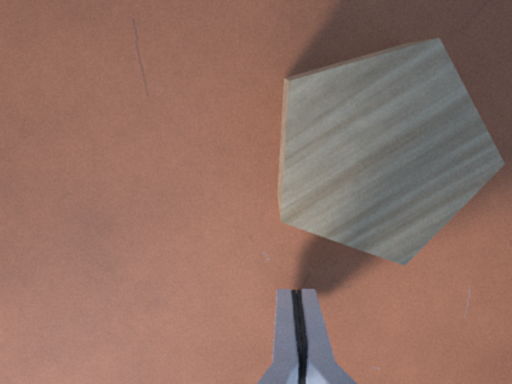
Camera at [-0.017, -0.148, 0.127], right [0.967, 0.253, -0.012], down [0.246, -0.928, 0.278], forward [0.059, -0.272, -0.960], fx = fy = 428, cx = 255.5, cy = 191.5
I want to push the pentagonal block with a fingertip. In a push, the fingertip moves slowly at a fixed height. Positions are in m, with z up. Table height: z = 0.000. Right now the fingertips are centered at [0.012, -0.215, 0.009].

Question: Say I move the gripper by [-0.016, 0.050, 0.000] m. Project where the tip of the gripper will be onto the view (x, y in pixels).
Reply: [289, 143]

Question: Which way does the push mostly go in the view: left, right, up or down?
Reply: up

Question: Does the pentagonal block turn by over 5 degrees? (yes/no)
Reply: yes

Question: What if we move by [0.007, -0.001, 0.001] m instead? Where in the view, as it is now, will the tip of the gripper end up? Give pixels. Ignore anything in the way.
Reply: [315, 318]

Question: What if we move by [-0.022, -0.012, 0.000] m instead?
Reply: [217, 325]
